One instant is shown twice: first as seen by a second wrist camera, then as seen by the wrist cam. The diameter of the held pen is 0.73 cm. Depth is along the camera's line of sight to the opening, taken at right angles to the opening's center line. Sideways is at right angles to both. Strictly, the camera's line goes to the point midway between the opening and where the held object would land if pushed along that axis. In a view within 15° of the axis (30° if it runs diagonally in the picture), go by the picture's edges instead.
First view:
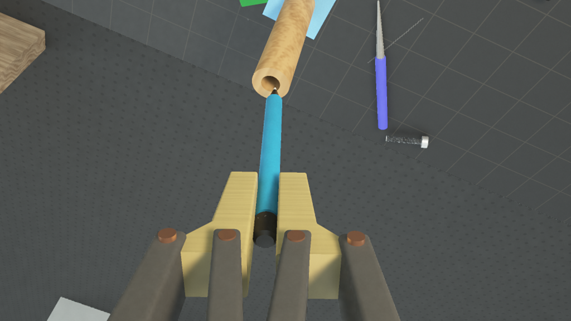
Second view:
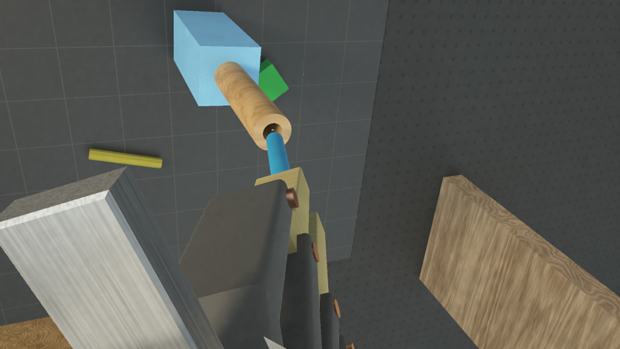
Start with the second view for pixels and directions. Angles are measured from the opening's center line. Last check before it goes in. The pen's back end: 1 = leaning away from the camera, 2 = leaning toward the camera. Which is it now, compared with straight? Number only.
2

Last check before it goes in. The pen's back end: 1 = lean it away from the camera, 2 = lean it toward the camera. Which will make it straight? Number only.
1

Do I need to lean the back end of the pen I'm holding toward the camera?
No.

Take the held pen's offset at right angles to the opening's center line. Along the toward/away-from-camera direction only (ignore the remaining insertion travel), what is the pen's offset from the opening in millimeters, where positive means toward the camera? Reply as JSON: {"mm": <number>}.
{"mm": 2.7}

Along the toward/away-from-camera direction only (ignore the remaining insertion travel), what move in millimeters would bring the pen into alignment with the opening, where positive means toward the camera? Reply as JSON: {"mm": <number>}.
{"mm": -2.7}

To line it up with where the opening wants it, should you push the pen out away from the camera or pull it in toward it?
Push out

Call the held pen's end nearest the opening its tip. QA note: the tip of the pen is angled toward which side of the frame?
Right

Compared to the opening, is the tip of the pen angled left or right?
Right.
